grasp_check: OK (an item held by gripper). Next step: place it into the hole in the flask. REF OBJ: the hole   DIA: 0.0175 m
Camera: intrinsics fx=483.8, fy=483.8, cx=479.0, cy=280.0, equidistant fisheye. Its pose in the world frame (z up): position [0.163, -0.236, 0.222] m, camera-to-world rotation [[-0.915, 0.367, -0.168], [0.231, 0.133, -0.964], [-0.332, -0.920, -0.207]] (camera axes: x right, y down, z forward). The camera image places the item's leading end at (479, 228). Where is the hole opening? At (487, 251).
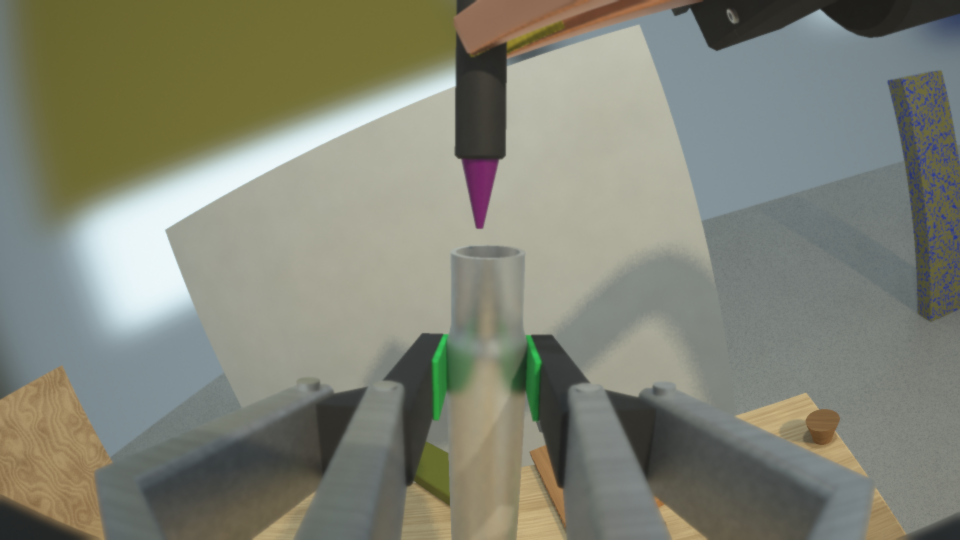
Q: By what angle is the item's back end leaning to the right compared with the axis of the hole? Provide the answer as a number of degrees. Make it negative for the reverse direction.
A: 0
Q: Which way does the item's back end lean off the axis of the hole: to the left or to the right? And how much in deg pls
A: 0°
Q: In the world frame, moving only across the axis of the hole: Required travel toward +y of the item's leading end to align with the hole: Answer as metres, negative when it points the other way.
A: 0.001
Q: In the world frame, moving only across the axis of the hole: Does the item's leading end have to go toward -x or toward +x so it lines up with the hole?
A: -x
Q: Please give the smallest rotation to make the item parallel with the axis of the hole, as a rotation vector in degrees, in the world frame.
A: [0, 0, 0]
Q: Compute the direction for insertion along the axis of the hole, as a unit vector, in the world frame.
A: [0.32, -0.11, -0.94]
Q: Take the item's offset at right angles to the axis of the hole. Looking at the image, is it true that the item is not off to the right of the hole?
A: Yes
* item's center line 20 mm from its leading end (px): (480, 154)
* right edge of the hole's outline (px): (519, 251)
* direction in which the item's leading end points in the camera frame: [-0.01, 0.97, 0.25]
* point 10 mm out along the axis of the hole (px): (488, 215)
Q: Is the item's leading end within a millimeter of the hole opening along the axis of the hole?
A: no
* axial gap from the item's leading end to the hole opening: 0.006 m
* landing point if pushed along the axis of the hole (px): (479, 251)
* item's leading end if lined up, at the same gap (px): (488, 228)
